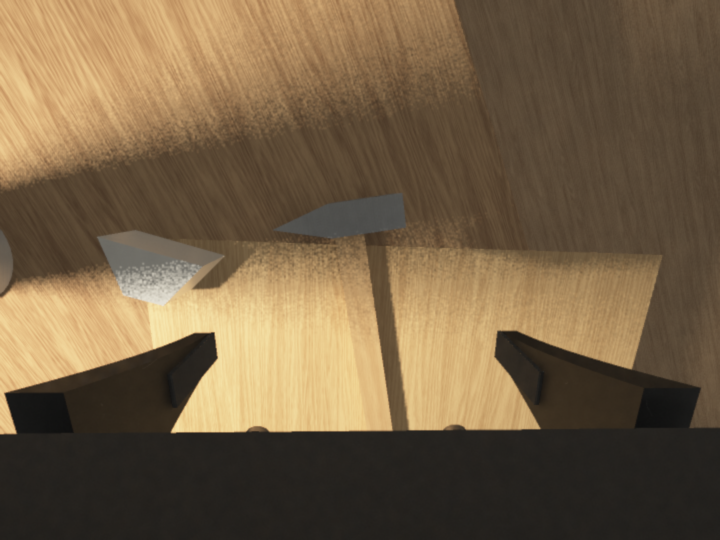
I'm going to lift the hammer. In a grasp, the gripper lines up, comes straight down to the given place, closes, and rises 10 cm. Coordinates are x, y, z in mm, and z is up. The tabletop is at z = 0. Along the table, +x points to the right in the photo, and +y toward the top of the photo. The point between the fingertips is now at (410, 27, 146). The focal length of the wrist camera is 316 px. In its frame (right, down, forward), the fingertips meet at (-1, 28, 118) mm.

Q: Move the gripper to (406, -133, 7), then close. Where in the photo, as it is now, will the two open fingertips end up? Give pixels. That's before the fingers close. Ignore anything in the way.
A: (296, 433) and (409, 432)

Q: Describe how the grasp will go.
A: It swings in the fingers, since they grip too far from its center of mass.
